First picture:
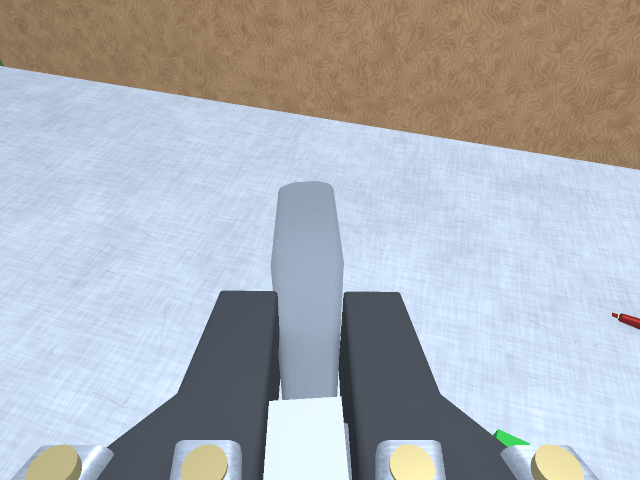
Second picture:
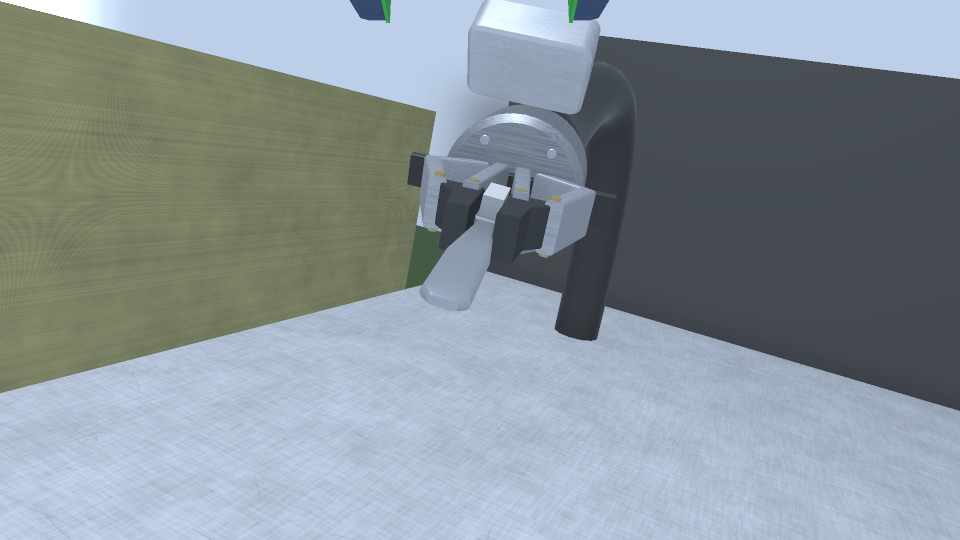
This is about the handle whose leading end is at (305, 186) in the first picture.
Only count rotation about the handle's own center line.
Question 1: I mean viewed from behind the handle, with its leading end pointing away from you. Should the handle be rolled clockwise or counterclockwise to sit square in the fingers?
clockwise

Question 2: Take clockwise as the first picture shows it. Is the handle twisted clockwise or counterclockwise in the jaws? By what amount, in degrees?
counterclockwise, 4°

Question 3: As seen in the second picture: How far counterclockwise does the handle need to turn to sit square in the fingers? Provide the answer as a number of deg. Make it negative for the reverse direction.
+4
